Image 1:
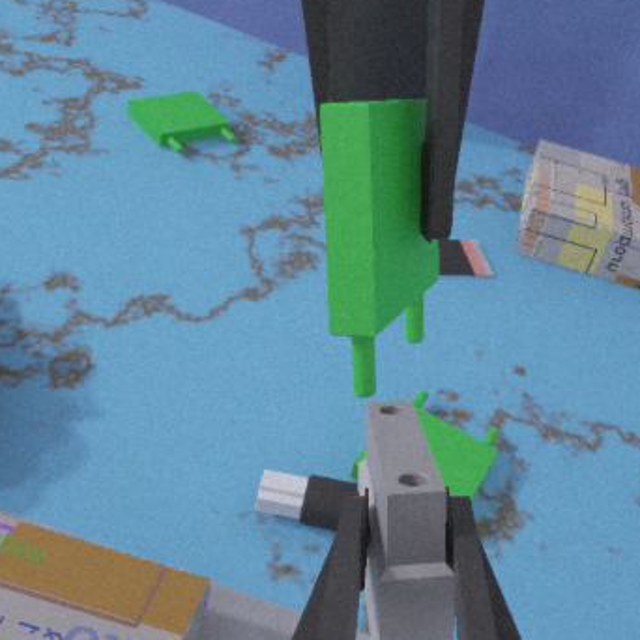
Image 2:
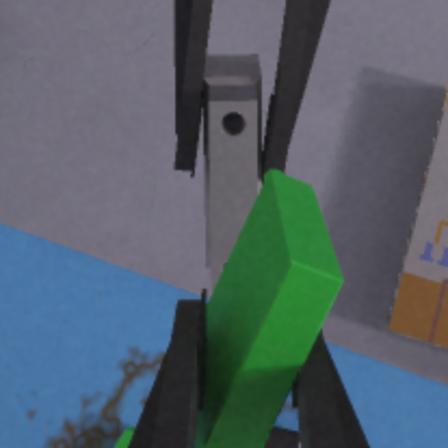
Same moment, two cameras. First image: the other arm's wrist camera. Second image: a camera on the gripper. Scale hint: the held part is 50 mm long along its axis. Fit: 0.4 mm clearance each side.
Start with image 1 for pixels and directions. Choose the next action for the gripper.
Turn the held part 25° counterclockwise, as seen from its back end. Shift the held part 1.8 mm right and 5.4 mm towards the camera. Then slide it straight in.
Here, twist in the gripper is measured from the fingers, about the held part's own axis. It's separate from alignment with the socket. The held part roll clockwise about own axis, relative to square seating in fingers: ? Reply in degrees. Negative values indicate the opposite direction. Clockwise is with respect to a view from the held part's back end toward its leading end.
25
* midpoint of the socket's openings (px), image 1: [401, 440]
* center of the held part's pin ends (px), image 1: [392, 365]
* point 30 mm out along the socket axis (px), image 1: [401, 287]
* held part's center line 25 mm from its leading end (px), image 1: [388, 239]
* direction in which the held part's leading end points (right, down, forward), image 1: [0.01, 0.98, 0.20]
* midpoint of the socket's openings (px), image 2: [234, 197]
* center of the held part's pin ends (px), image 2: [240, 249]
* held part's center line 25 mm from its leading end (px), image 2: [246, 312]
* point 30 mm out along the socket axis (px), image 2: [235, 260]
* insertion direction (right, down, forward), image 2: [-0.05, -0.16, 0.99]
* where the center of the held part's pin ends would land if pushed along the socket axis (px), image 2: [239, 223]
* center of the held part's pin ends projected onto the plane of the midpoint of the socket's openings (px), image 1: [391, 429]
